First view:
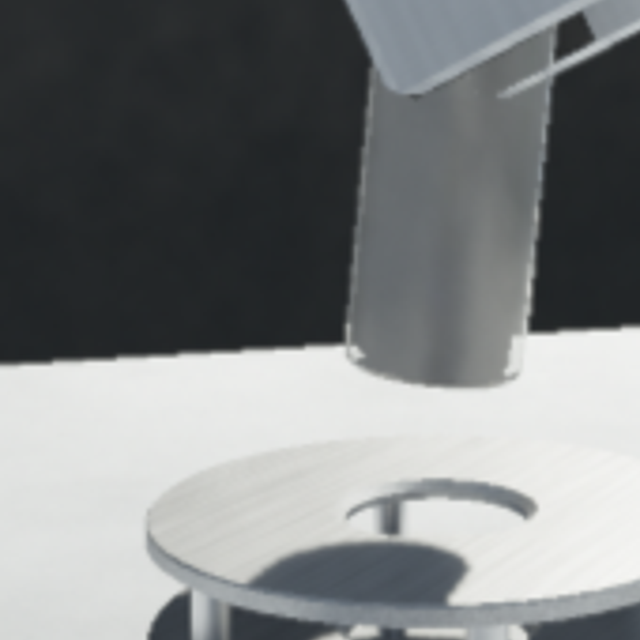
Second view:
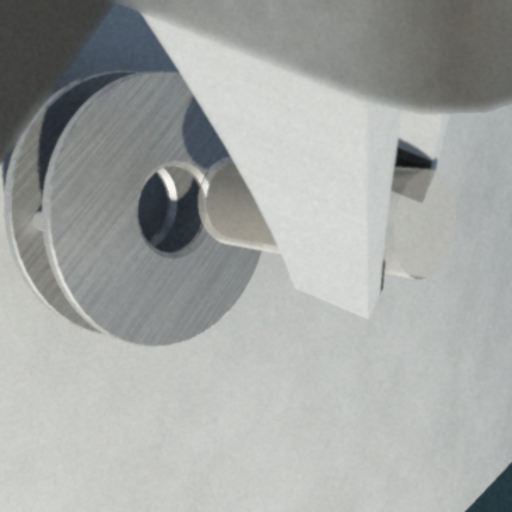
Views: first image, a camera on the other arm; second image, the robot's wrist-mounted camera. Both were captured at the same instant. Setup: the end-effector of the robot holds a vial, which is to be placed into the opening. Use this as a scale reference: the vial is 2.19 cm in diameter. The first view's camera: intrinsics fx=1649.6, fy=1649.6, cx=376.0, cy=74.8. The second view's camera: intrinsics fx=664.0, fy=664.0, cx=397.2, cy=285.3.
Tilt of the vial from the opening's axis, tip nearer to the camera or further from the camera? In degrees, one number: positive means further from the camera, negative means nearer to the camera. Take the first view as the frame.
-1
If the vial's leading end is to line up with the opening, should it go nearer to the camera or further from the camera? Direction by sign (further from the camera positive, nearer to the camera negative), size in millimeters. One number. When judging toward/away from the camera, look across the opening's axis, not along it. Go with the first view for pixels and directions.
4.5
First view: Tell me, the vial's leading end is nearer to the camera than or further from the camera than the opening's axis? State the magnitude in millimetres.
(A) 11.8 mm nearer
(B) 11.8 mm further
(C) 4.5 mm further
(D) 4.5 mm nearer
D
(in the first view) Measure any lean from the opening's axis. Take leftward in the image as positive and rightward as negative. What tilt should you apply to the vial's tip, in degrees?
-6°
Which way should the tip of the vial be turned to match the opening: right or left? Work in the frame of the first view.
Right
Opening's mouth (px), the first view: (435, 506)
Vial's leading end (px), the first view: (432, 371)
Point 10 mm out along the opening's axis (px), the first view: (434, 428)
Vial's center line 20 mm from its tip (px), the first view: (448, 209)
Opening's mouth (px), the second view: (177, 210)
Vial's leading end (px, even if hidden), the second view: (231, 200)
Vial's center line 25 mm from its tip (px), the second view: (303, 209)
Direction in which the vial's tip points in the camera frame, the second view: [-0.80, -0.16, 0.58]
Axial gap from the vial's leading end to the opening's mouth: 18.2 mm
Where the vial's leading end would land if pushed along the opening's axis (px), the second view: (181, 193)
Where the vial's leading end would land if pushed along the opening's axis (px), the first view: (434, 517)
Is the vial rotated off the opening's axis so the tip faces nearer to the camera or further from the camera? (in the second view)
Further
